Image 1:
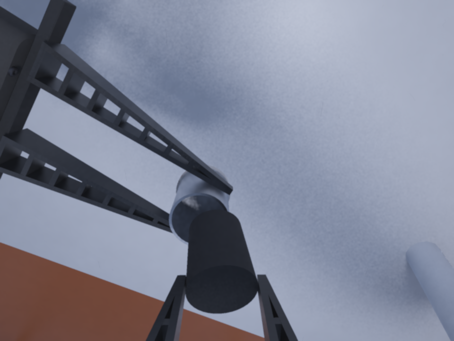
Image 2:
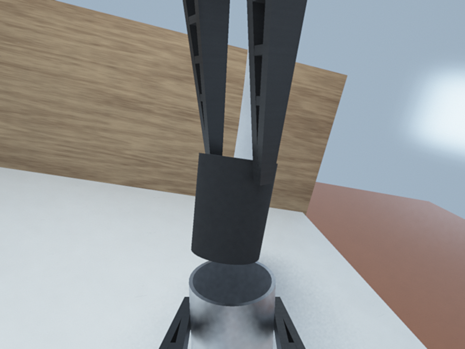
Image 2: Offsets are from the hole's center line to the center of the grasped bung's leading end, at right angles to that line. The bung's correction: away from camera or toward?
Toward the camera.

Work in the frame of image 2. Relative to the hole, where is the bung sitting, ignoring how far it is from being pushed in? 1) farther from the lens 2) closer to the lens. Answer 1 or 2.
1

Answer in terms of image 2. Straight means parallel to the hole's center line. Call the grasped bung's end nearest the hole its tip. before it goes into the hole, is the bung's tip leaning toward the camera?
yes

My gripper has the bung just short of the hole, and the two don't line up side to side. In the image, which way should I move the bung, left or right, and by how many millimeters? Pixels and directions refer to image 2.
Right, 2.6 mm

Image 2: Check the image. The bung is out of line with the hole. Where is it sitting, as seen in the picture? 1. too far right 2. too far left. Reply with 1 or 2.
2

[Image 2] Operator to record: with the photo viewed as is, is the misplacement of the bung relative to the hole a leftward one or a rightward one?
Leftward

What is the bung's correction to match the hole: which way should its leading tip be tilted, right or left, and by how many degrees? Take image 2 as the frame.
Right, 8 degrees

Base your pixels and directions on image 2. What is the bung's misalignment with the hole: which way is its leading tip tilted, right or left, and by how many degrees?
Left, 8 degrees

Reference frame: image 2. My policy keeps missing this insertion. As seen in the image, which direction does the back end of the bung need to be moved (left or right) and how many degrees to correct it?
Left, 8 degrees
